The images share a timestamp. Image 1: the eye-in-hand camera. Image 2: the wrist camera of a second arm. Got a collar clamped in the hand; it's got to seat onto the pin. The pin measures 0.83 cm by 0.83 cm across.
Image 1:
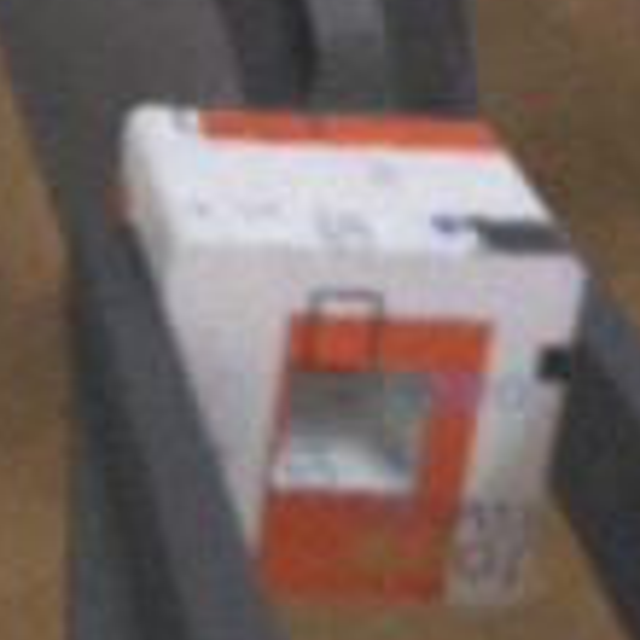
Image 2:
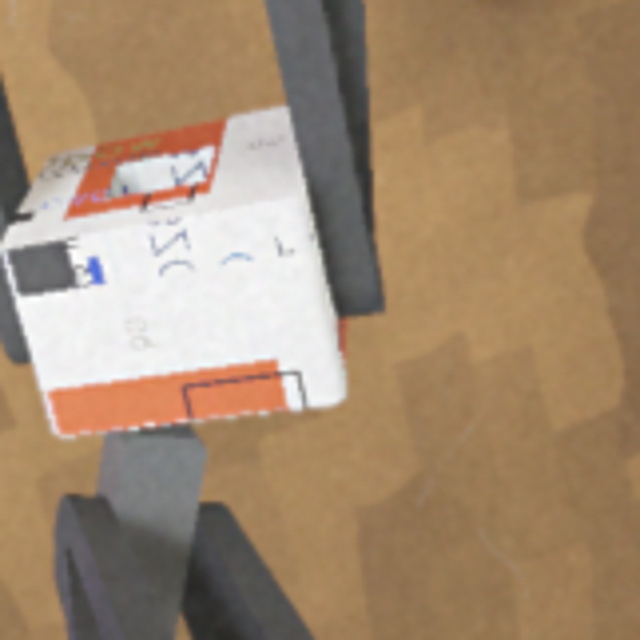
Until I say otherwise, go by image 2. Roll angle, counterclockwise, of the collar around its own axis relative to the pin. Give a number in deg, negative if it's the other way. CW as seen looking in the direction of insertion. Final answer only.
-20.3
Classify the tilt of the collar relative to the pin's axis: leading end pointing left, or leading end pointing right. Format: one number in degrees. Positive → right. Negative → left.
20.5
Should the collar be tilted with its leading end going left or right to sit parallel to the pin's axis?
Left
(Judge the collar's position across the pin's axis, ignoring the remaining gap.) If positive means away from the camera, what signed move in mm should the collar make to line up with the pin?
-1 mm
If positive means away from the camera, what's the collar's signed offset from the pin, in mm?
+1 mm
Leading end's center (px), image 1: (287, 275)
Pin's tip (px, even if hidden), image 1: (350, 217)
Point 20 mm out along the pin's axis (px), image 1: (313, 372)
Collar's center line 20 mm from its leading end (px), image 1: (352, 427)
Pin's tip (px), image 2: (157, 423)
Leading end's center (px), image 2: (206, 357)
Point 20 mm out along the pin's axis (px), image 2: (187, 236)
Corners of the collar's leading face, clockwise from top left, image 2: (95, 321), (347, 282), (346, 403), (53, 439)
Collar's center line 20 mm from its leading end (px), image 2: (160, 173)
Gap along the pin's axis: 7 mm
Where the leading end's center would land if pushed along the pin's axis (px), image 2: (195, 425)
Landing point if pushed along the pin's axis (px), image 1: (301, 221)
